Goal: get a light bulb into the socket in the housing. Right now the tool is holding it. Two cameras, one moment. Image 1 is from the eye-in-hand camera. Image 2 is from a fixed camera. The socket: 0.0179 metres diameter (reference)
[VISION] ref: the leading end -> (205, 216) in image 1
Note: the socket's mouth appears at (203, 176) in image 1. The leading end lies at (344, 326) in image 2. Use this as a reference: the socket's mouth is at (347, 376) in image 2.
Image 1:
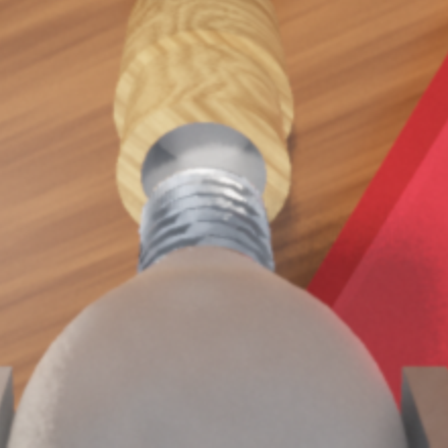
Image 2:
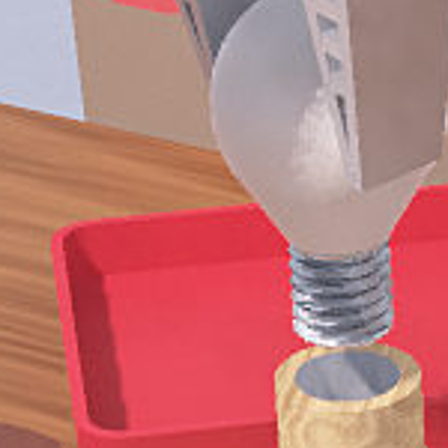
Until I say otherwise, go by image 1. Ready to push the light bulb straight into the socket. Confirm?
Yes. It's lined up and straight, so guide it straight in.
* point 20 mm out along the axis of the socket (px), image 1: (203, 272)
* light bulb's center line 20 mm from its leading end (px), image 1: (206, 327)
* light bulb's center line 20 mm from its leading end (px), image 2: (337, 214)
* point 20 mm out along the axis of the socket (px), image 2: (341, 267)
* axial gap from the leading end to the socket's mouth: 9.2 mm
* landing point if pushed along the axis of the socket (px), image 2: (347, 375)
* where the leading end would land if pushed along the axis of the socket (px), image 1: (204, 176)
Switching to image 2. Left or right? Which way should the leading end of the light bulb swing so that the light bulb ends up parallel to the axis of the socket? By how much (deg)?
0 deg
